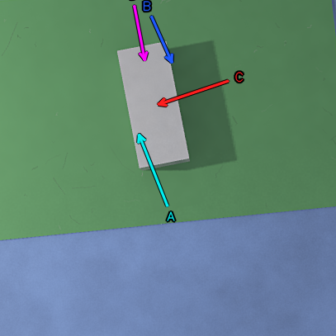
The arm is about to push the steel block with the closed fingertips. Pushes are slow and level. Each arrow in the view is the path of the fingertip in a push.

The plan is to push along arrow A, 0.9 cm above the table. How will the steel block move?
It slides, and turns clockwise by about 15° (seen from above).
